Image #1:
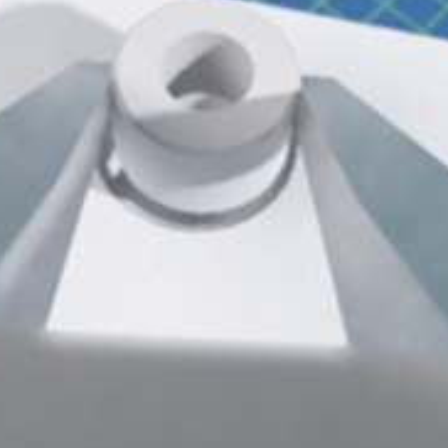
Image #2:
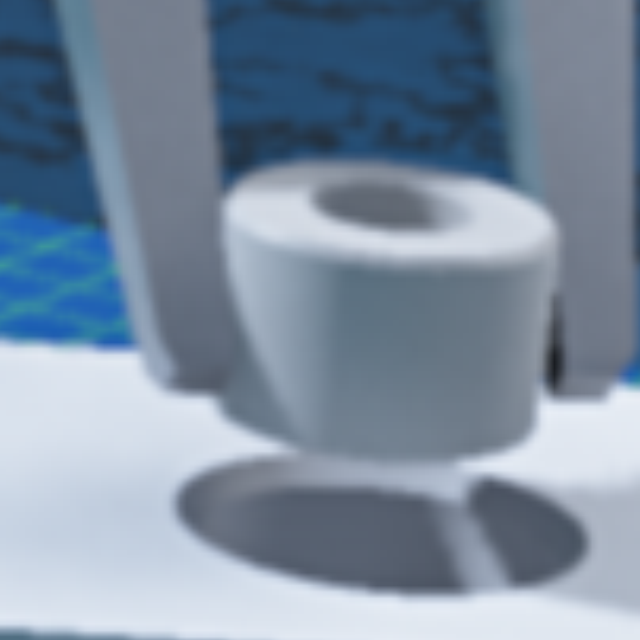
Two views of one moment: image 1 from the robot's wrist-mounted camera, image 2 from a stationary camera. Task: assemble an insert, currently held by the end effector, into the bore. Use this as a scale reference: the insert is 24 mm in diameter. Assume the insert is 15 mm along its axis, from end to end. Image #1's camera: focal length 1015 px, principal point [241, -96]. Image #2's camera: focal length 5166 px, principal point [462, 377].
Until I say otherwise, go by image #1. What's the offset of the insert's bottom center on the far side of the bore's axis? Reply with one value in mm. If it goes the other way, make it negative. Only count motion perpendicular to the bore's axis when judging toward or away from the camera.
-3.6

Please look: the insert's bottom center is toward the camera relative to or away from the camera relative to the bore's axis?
Toward
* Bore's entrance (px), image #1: [195, 135]
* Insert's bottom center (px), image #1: [201, 130]
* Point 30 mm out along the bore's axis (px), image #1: [206, 8]
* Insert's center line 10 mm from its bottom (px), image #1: [205, 90]
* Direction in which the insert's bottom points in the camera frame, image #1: [-0.08, 0.68, 0.72]
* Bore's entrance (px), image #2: [382, 521]
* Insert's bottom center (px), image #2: [371, 407]
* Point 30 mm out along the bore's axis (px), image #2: [426, 113]
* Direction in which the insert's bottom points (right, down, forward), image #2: [-0.11, 0.95, 0.31]
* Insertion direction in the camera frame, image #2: [-0.11, 0.95, 0.31]
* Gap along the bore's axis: 7.3 mm
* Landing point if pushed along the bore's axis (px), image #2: [360, 503]
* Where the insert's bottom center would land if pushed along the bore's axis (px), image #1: [199, 157]
